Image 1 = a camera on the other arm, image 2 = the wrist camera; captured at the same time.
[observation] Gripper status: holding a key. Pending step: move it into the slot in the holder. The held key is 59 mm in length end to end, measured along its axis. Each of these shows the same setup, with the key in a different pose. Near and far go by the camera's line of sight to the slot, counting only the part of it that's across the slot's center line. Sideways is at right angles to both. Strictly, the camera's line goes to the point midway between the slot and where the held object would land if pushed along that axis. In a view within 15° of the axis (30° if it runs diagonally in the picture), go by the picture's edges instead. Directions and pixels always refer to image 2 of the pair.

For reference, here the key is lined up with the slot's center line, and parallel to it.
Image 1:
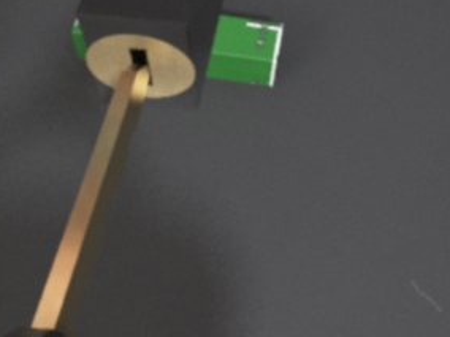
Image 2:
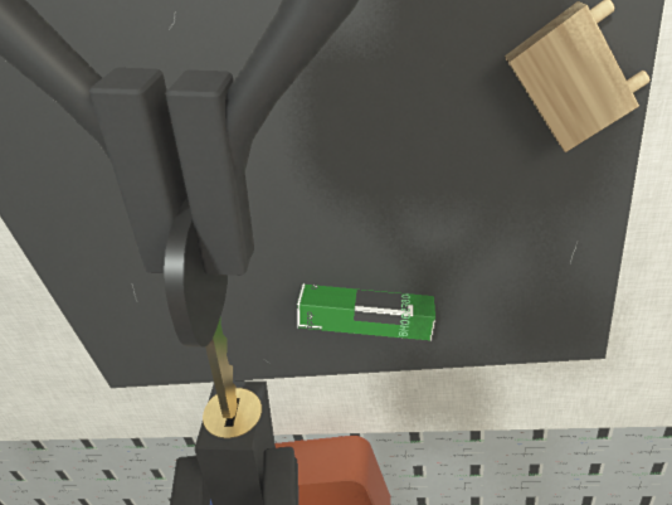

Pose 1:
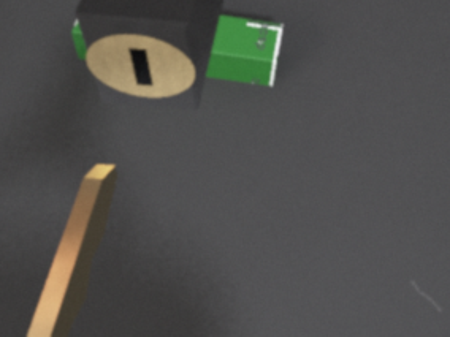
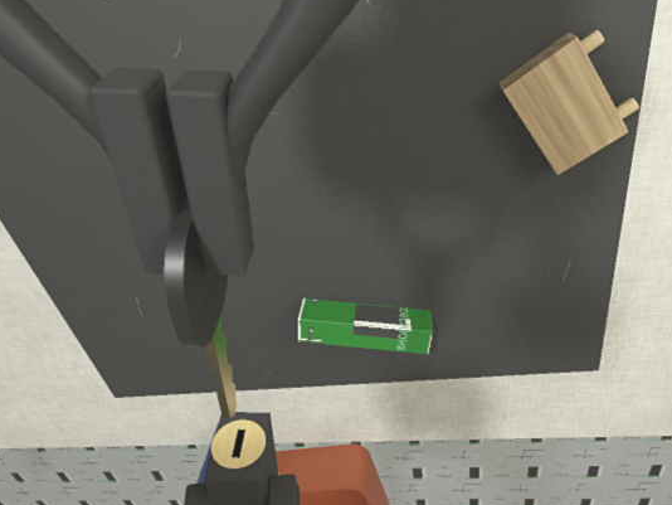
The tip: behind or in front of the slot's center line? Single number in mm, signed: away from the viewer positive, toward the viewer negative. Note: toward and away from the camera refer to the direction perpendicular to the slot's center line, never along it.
0.0

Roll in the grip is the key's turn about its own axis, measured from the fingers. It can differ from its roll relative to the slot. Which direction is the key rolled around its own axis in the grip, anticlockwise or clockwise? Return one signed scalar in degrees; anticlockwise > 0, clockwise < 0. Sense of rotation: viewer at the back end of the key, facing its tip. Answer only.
0

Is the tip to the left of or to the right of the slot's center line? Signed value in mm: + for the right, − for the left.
0.0

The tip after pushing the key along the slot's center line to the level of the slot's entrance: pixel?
(238, 443)

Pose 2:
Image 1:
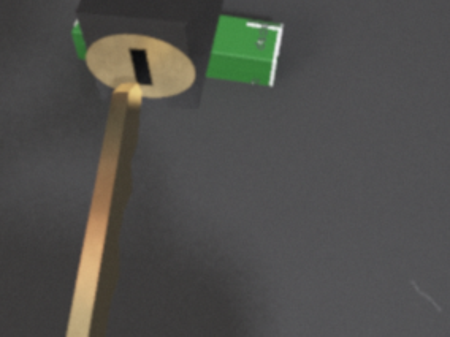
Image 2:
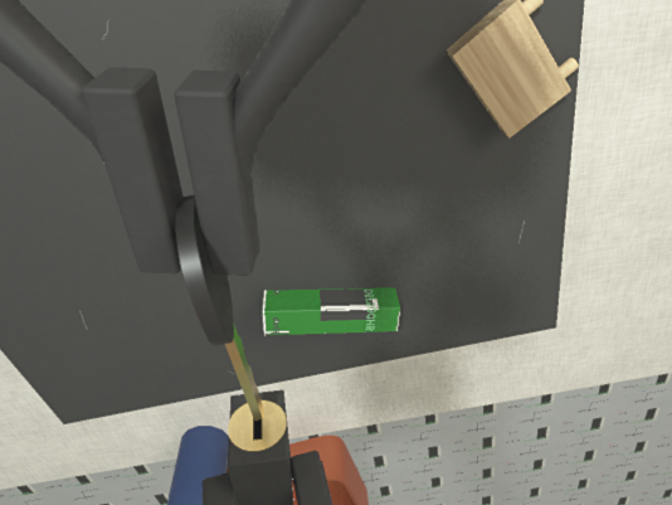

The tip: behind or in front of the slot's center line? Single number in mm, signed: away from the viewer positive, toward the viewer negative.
1.4

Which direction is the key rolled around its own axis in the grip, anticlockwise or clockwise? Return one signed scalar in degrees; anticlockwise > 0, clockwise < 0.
14

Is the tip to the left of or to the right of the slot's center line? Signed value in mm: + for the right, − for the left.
1.0

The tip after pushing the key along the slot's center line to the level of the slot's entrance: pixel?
(260, 418)
